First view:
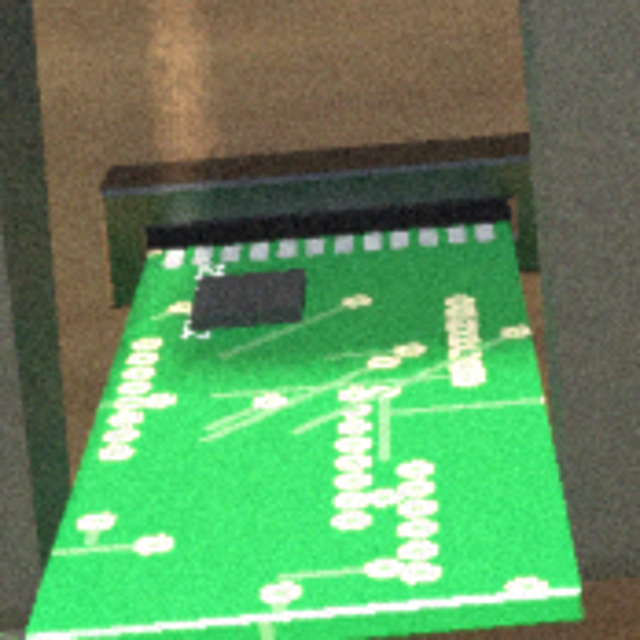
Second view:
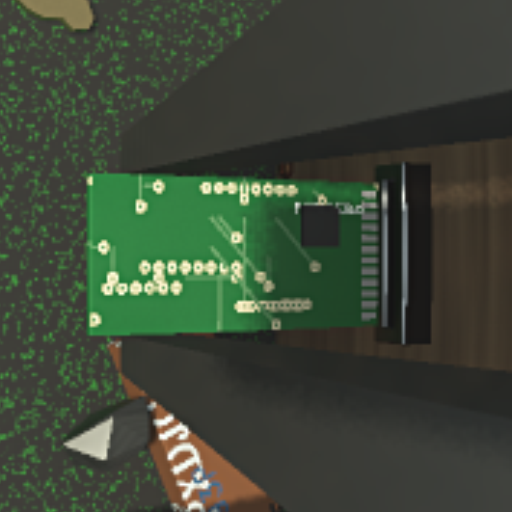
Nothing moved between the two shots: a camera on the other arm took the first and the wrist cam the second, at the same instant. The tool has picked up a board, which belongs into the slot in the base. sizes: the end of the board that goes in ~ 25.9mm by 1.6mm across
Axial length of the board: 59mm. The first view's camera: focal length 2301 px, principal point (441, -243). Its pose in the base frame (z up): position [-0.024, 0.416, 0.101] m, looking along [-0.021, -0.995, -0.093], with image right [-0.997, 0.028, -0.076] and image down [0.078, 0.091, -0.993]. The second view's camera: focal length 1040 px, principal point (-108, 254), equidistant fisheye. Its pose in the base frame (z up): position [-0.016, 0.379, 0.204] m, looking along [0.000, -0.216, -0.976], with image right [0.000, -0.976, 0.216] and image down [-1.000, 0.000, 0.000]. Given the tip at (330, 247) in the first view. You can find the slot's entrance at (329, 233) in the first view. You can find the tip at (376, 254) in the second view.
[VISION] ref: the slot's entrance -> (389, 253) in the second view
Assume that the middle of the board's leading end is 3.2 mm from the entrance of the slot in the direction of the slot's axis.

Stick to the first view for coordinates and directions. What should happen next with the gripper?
It's lined up and straight, so guide it straight in.
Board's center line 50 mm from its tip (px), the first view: (310, 549)
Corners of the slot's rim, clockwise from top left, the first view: (145, 231), (510, 201), (512, 234), (148, 264)
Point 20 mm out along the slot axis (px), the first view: (323, 325)
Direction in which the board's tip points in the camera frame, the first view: [-0.03, -0.09, 1.00]
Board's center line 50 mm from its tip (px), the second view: (136, 254)
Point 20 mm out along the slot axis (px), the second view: (303, 253)
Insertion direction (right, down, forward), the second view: [0.98, 0.00, 0.22]
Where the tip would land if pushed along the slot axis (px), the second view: (389, 254)
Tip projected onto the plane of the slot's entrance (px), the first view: (331, 234)

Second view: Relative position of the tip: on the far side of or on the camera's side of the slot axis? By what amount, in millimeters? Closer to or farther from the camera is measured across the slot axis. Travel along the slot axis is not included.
Far side, 0.1 mm
